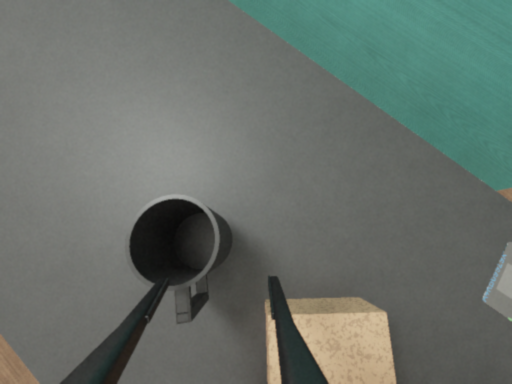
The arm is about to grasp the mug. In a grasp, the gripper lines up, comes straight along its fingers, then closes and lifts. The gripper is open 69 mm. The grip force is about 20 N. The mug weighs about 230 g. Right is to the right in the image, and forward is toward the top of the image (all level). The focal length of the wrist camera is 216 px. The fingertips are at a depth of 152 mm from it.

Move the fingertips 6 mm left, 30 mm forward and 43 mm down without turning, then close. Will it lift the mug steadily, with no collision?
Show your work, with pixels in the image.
Open fingertips: [183, 237] and [258, 235]
Their height above the table: 75 mm
Way in: clear.
The fingers overlap it by 32 mm from their tips.
Width at the pads: 6 mm
Once gripped, the pads press on it about 10° from head-on.
Weight: about 230 g
Center of mass: [193, 246]
The pads can hold that.
Answer: Yes

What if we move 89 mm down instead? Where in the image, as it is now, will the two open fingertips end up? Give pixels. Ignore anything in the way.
[200, 265] and [263, 264]

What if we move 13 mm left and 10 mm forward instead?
[153, 266] and [250, 263]

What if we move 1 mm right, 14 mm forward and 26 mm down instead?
[184, 256] and [266, 254]

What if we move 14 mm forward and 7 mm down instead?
[174, 258] and [267, 256]
